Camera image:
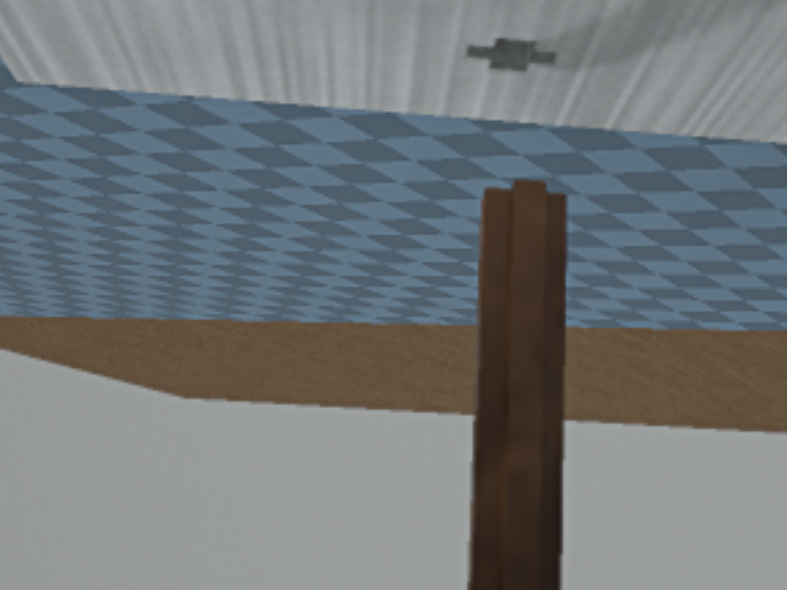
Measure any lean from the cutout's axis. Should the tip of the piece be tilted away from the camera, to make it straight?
No
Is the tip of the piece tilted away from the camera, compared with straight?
Yes
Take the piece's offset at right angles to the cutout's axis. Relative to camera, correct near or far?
Near
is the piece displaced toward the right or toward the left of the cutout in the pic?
toward the right
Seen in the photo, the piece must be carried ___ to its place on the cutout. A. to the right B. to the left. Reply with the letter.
B
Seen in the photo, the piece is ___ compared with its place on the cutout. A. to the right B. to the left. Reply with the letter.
A
